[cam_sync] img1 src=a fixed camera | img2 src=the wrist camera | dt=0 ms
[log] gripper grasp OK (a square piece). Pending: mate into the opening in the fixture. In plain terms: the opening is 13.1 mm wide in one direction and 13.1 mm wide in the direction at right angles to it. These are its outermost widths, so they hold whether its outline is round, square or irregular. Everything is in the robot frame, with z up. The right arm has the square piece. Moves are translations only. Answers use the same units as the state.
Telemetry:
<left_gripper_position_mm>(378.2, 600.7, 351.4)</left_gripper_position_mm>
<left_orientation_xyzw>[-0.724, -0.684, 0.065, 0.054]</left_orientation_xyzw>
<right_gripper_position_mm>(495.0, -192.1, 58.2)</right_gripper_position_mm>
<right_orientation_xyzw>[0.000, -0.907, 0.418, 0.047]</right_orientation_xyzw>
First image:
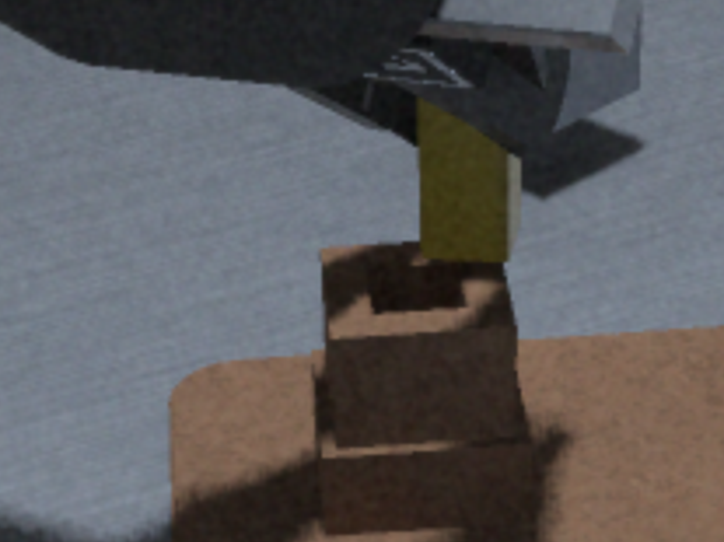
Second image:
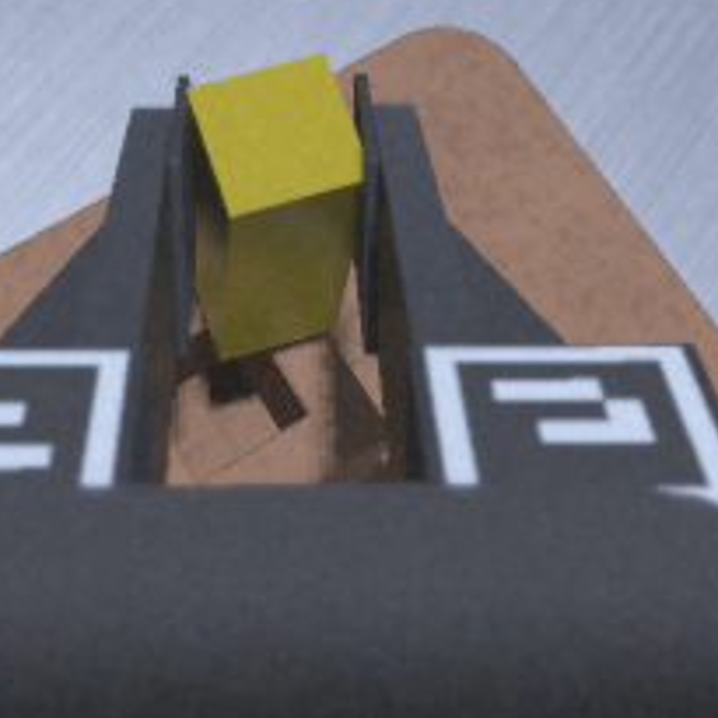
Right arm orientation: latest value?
[0.000, -0.907, 0.418, 0.047]
